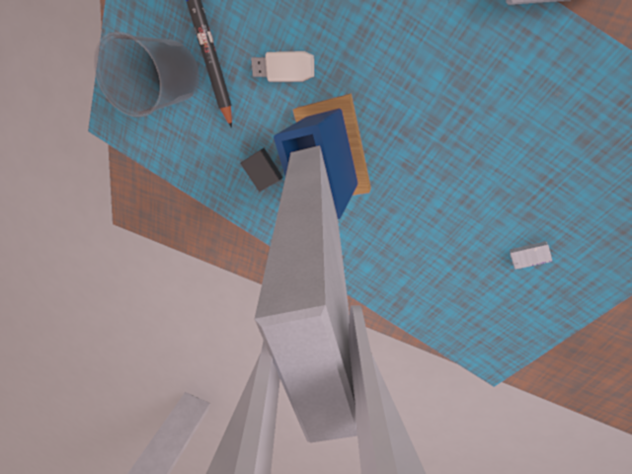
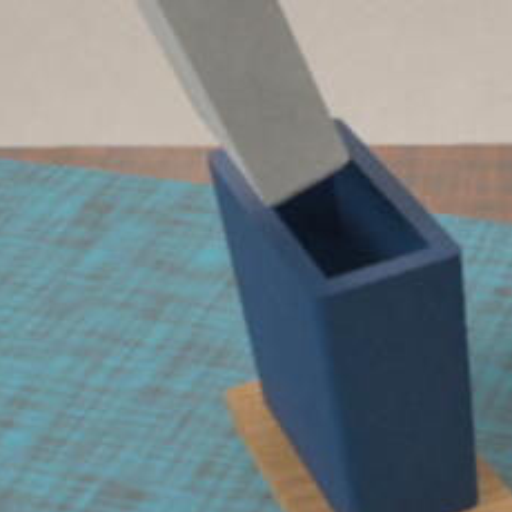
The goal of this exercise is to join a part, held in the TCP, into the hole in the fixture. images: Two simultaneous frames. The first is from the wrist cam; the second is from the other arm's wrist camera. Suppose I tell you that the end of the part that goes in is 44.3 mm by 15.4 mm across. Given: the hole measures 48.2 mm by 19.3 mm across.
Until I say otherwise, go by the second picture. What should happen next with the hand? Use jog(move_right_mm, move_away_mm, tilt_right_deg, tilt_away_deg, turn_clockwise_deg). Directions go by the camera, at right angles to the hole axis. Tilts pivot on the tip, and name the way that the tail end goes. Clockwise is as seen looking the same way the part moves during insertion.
jog(7.9, -0.3, 16, 0, -2)
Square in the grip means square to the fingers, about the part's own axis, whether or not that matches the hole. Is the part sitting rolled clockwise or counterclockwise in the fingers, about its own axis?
counterclockwise
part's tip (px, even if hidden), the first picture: (315, 187)
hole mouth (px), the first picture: (308, 178)
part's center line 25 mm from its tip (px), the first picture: (315, 205)
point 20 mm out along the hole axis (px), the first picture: (297, 190)
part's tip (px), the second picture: (270, 139)
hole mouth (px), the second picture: (326, 199)
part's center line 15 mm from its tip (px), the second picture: (229, 58)
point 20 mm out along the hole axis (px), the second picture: (309, 89)
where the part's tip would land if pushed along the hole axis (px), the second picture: (282, 203)
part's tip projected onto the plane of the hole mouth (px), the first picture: (321, 180)
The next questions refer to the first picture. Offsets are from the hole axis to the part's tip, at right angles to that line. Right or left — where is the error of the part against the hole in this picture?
Right
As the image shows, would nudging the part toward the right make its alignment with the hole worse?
Yes
